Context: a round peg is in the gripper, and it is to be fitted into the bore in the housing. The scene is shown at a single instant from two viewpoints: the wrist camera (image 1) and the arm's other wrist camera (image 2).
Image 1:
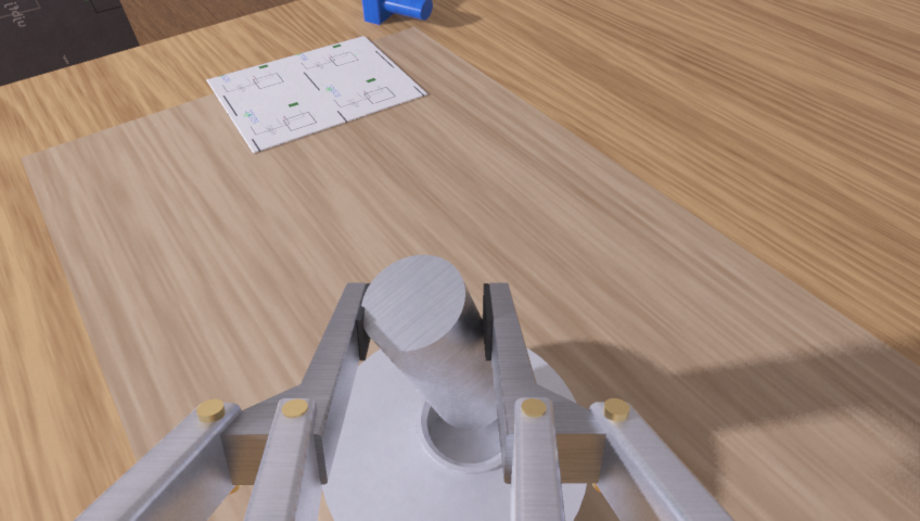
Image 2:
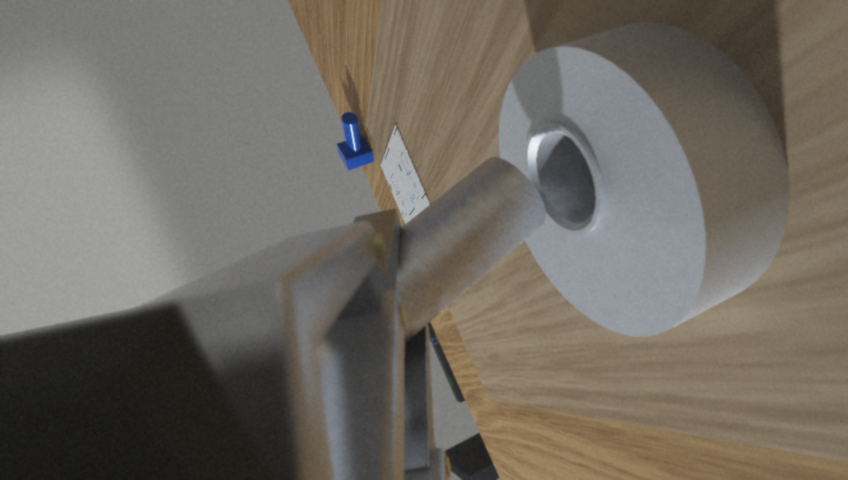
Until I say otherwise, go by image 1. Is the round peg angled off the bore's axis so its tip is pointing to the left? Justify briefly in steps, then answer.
Tip at (471, 389)
50 mm back along its center line: (425, 319)
If it were straight, that would be at (476, 296)
The difference has a component of 49.7 px to the left
At about 3.85 px/mm, that's 49.7 / 3.85 = 12.9 mm
Its back end leans asin(12.9 / 50) = 15° that way, so its tip points to the right
Final answer: No
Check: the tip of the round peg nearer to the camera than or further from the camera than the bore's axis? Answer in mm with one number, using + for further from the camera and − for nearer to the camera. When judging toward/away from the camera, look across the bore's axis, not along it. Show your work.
Image 1: tip at (471, 389), bore at (470, 418)
Image 2: tip at (513, 192), bore at (558, 180)
Let g be the gap along the axis, d the offset away from image 1's camera, and s the offset to the right in image 1
s ≈ 0.0 mm
In image 1 it looks 9.3 mm out along the axis: 0.43 g + 0.9 d = 9.3
In image 2 it looks 13.9 mm out along the axis: 0.85 g + 0.46 d - 0.26 s = 13.9
Solving: g = 14.5 mm, d = 3.4 mm
Final answer: 3.4
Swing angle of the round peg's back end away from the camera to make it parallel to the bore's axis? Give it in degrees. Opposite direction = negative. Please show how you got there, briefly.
Tip at (471, 389)
50 mm back along its center line: (425, 319)
If it were straight, that would be at (476, 296)
The difference has a component of 21.2 px nearer to the camera
At about 3.11 px/mm, that's 21.2 / 3.11 = 6.8 mm
Its back end leans asin(6.8 / 50) = 8° that way, so its tip points further from the camera
Final answer: 8
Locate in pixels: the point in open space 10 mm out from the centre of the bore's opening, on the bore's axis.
(470, 404)
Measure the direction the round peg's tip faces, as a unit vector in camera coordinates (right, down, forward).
[0.25, 0.54, 0.80]
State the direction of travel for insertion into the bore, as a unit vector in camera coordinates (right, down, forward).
[-0.01, 0.66, 0.75]
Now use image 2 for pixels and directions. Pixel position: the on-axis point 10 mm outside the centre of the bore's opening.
(532, 190)
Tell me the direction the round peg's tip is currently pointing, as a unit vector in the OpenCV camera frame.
[0.75, -0.61, 0.23]
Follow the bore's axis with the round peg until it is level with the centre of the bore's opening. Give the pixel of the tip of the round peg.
(552, 177)
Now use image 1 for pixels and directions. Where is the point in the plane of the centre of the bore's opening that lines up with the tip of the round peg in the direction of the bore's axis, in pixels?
(470, 409)
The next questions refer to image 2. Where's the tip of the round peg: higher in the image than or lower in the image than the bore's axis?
Higher
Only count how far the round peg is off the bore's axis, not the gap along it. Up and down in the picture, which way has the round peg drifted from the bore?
Up
